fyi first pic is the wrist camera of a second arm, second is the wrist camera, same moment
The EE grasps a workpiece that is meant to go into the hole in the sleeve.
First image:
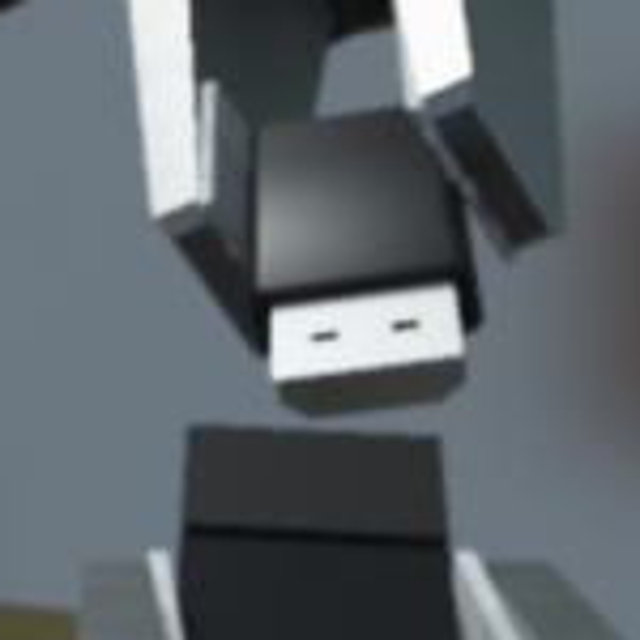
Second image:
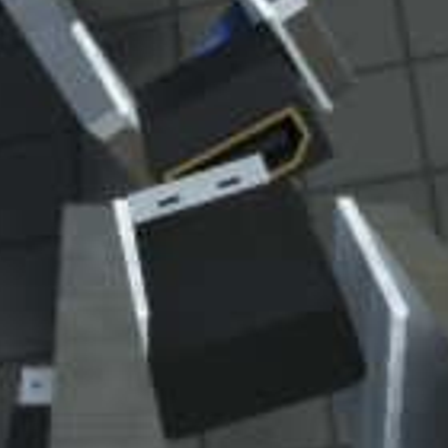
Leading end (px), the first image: (372, 390)
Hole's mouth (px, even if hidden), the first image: (310, 474)
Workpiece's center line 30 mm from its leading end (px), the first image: (353, 165)
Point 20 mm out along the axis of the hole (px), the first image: (308, 304)
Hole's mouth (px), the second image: (241, 163)
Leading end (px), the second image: (199, 193)
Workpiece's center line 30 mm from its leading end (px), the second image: (247, 354)
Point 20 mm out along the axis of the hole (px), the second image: (272, 256)
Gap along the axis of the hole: 6.6 mm
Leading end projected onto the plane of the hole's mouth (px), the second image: (192, 165)
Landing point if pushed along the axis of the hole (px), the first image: (375, 451)

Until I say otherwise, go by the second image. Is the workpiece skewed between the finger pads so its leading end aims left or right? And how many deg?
0°

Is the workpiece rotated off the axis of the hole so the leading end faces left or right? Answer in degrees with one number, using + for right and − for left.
-1

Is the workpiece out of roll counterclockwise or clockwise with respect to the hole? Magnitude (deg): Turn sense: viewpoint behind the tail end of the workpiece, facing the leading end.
Clockwise, 12°

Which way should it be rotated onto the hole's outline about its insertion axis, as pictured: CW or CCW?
CCW

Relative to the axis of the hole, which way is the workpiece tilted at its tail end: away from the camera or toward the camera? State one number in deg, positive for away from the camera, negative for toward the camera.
0
